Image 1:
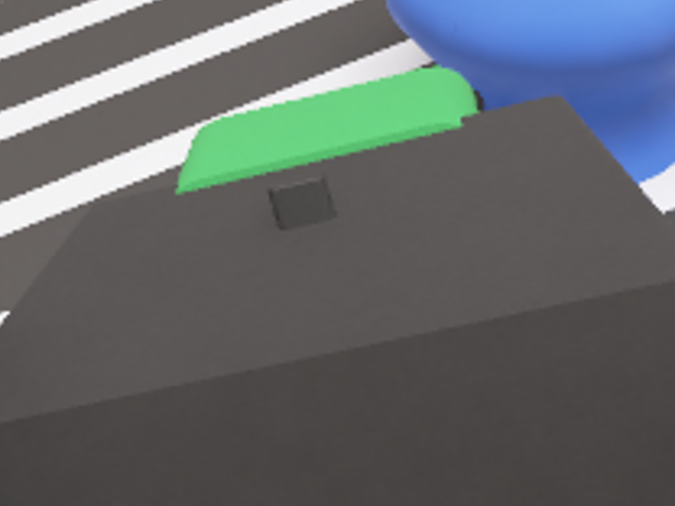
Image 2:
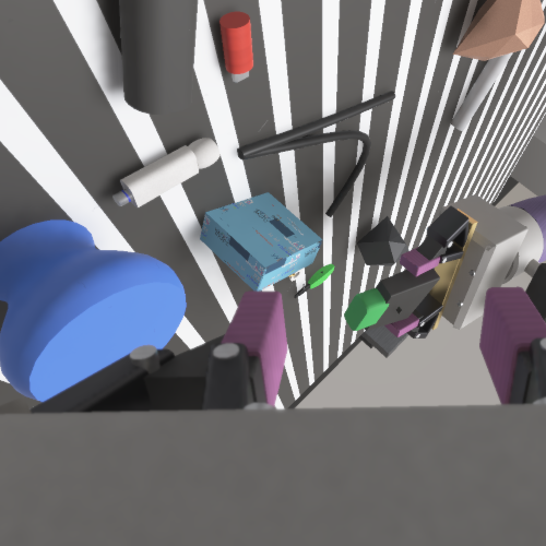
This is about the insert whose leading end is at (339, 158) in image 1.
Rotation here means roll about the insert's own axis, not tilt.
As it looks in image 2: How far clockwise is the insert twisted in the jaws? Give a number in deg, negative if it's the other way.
15
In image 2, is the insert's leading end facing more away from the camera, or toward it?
toward
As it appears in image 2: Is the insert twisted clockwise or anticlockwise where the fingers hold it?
clockwise
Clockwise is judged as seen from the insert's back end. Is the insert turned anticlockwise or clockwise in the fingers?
anticlockwise
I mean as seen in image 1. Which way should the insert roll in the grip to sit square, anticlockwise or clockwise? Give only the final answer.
clockwise
